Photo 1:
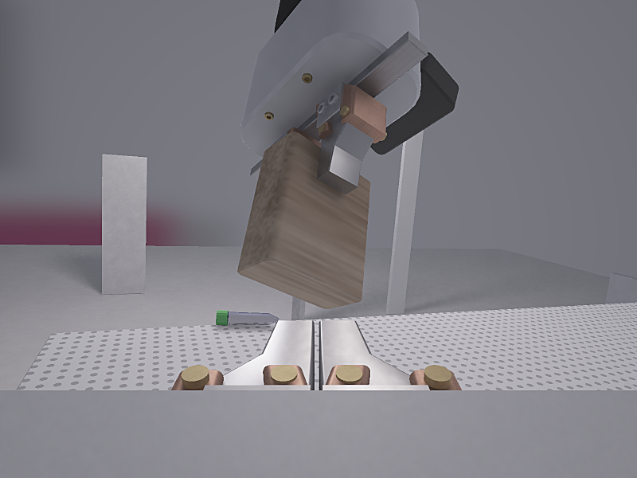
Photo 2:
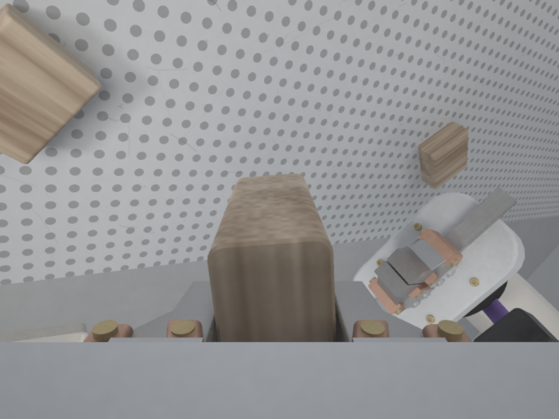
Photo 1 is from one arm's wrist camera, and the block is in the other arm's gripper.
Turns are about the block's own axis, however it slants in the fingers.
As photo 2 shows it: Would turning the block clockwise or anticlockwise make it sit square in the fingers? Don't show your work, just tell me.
Clockwise

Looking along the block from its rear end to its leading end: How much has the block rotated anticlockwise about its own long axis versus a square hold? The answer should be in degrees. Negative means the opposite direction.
4

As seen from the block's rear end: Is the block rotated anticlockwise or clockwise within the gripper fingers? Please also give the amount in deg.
Anticlockwise, 4°
